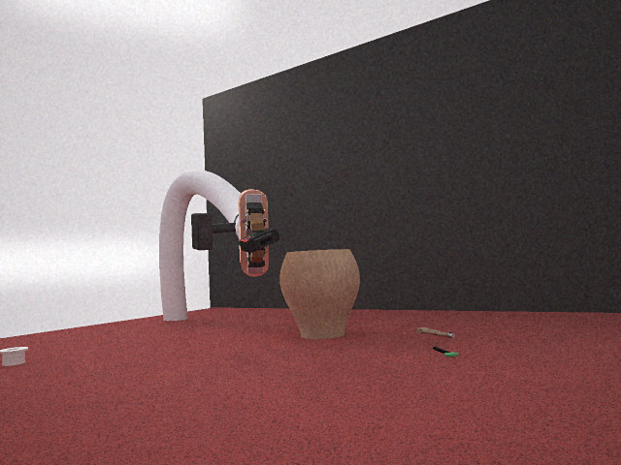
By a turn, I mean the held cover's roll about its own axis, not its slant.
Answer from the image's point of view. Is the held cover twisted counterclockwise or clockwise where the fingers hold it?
Counterclockwise
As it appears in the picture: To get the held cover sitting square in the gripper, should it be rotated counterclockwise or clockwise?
Clockwise
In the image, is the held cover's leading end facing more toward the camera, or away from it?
Toward
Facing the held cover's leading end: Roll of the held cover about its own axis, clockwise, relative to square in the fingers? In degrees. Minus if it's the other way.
-19
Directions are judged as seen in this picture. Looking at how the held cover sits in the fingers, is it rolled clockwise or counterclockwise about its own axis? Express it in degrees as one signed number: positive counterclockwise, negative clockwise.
19
